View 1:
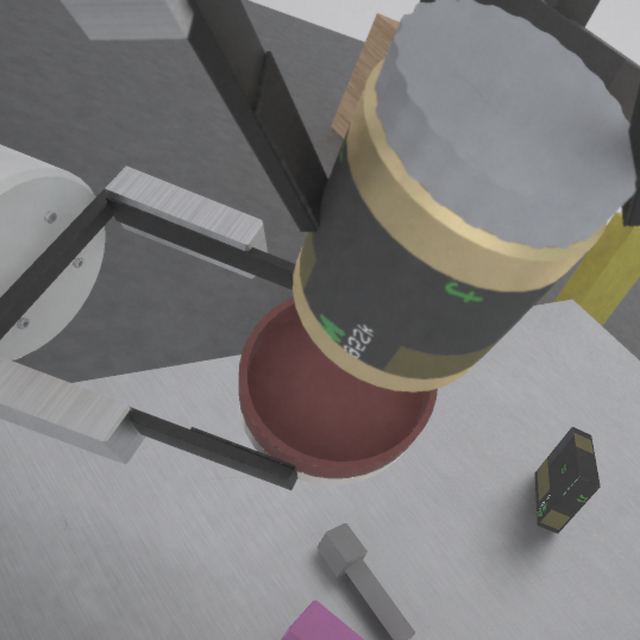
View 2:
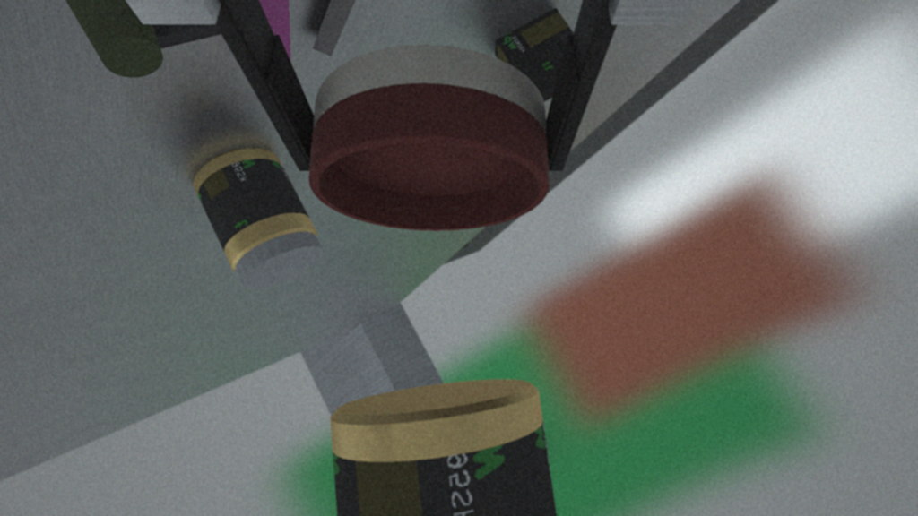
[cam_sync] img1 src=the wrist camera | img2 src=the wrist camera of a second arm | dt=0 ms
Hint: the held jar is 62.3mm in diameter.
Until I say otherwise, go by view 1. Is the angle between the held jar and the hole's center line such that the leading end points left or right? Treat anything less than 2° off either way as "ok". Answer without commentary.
left
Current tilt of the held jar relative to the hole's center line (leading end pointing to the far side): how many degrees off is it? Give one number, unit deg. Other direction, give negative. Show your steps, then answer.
Leading end at (395, 302)
50 mm back along its center line: (463, 199)
If it were straight, that would be at (439, 206)
The difference has a component of 17.7 px to the far side
At about 3.09 px/mm, that's 17.7 / 3.09 = 5.7 mm
Its rear end leans asin(5.7 / 50) = 7° that way, so its leading end points to the near side
Answer: -7
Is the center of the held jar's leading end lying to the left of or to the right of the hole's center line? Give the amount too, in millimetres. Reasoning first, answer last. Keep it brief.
Leading end at (395, 302), hole at (344, 373)
Gap along the axis ≈ 62.2 mm
Pushed straight in, it lands at (361, 376)
Its miss has a component of 17.0 px right
Scale that way ≈ 2.6 px/mm
Offset = 17.0 / 2.6 = 6.5 mm
Answer: right, 6.5 mm
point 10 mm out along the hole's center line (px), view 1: (348, 363)
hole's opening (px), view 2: (430, 195)
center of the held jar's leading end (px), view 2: (435, 394)
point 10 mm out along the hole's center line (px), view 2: (430, 224)
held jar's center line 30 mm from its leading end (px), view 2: (446, 498)
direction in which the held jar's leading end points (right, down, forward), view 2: [-0.12, -0.98, 0.16]
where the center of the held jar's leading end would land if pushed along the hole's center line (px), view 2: (437, 202)
